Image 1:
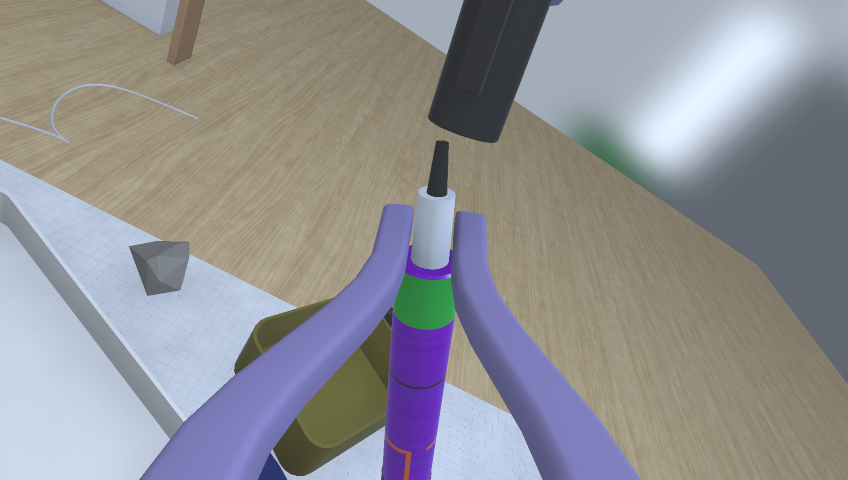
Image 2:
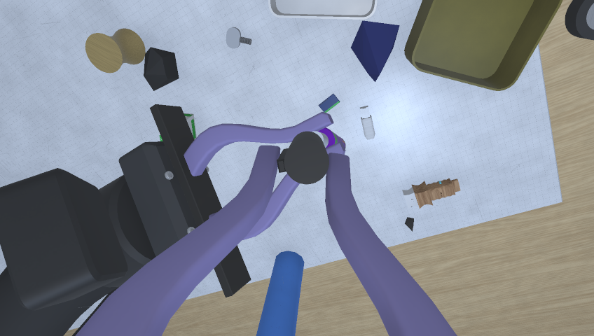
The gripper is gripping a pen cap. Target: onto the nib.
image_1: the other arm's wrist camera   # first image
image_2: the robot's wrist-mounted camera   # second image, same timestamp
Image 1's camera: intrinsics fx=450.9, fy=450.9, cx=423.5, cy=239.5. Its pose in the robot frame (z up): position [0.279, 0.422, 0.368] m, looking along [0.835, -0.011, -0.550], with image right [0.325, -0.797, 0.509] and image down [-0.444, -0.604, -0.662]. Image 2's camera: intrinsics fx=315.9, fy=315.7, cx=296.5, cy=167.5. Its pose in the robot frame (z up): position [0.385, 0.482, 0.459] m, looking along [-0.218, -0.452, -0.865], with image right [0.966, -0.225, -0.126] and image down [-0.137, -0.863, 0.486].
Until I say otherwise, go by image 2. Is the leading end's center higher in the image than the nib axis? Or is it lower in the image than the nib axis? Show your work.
Leading end at (307, 147), nib at (311, 138)
Gap along the axis ≈ 3.6 mm
Pushed straight on, it lands at (308, 147)
Its miss has a component of 9.8 px down in the image
Scale that way ≈ 2.31 px/mm
Offset = 9.8 / 2.31 = 4.2 mm
So: Lower
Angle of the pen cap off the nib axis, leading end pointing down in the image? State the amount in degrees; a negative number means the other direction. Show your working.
Leading end at (307, 147)
30 mm back along its center line: (306, 159)
If it were straight, that would be at (290, 145)
The difference has a component of 14.0 px down in the image
At about 3.03 px/mm, that's 14.0 / 3.03 = 4.6 mm
Its rear end leans asin(4.6 / 30) = 9° that way, so its leading end points up in the image
So: -9
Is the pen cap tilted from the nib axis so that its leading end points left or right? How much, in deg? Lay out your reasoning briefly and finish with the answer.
Leading end at (307, 147)
30 mm back along its center line: (306, 159)
If it were straight, that would be at (290, 145)
The difference has a component of 15.5 px right
At about 2.96 px/mm, that's 15.5 / 2.96 = 5.2 mm
Its rear end leans asin(5.2 / 30) = 10° that way, so its leading end points left
So: Left, 10 deg
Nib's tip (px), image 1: (442, 142)
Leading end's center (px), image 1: (462, 129)
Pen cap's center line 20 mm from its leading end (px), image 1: (501, 16)
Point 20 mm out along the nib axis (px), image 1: (454, 31)
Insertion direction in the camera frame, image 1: [-0.09, 0.87, 0.49]
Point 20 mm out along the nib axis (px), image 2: (301, 135)
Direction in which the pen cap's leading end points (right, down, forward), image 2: [0.04, -0.19, 0.98]
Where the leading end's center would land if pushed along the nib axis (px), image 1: (460, 148)
